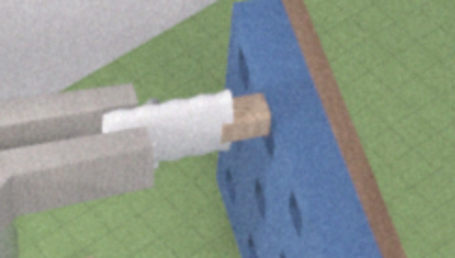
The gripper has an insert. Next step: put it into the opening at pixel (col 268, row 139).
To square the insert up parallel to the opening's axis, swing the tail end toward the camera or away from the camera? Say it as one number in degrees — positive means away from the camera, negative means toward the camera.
0
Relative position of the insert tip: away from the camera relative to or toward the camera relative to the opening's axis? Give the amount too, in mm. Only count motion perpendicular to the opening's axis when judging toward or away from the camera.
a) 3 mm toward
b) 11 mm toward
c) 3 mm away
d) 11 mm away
b
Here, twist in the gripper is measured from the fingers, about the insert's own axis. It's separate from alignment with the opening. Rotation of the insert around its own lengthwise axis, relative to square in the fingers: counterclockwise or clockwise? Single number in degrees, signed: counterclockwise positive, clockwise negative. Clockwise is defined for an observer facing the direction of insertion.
-7
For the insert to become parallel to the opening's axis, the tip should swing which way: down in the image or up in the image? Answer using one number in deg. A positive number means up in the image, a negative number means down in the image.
0
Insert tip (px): [265, 113]
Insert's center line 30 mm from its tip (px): [157, 133]
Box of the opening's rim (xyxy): [261, 113, 275, 165]
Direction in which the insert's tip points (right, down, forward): [0.98, -0.18, 0.11]
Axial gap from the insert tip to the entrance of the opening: 2 mm
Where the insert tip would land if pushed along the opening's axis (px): [273, 112]
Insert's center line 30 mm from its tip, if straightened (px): [157, 132]
